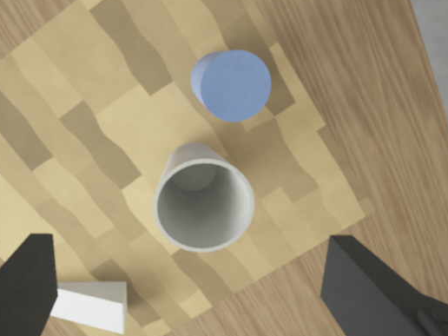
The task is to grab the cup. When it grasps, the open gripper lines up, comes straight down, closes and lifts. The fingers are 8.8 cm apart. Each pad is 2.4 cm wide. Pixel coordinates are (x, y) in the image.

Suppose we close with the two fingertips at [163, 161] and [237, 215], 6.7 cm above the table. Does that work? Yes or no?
Yes
